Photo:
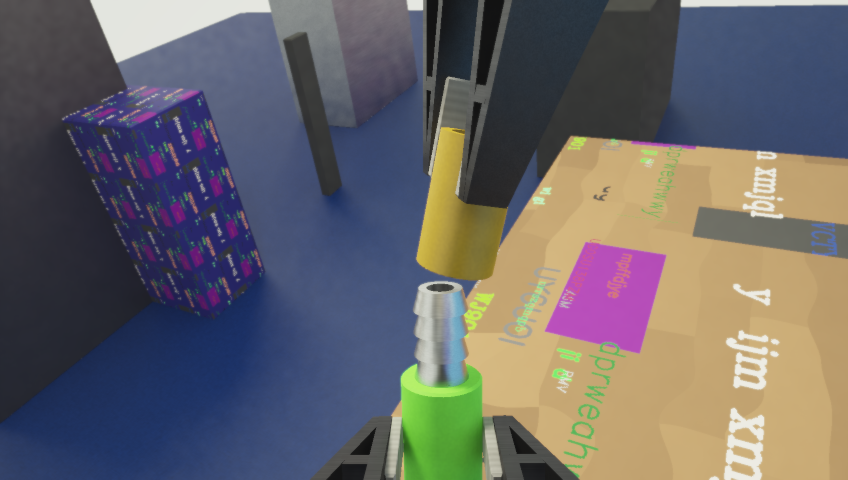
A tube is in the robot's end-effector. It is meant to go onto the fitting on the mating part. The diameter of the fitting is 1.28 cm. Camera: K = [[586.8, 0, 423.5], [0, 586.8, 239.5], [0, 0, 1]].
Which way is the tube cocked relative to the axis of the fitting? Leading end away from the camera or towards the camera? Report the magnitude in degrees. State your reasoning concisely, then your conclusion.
If it were straight, the tube would be seen about 75° from end-on
It's seen about 73° from end-on
Its tail end leans 75 - 73 = 2° towards the camera, so its leading end points away from the camera
=> 2° away

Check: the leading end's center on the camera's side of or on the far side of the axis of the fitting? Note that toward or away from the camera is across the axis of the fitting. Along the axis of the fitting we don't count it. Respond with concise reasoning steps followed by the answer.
Leading end at (454, 266), fitting at (440, 287)
Gap along the axis ≈ 4.0 mm
Pushed straight on, it lands at (454, 283)
Its miss has a component of 4.4 px away from the camera
Scale that way ≈ 1.25 px/mm
Offset = 4.4 / 1.25 = 3.5 mm
=> far side

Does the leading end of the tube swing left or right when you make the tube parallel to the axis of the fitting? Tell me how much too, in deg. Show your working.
Leading end at (454, 266)
10 mm back along its center line: (462, 225)
If it were straight, that would be at (454, 224)
The difference has a component of 8.9 px right
At about 4.4 px/mm, that's 8.9 / 4.4 = 2.0 mm
Its tail end leans asin(2.0 / 10) = 12° that way, so its leading end points left
=> 12° right
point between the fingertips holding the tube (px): (460, 188)
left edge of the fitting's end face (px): (418, 287)
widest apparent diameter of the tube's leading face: 78 px
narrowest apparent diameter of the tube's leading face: 23 px
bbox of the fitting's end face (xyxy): [418, 281, 462, 294]
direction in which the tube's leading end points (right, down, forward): [-0.18, 0.95, 0.26]
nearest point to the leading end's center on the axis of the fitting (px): (440, 270)
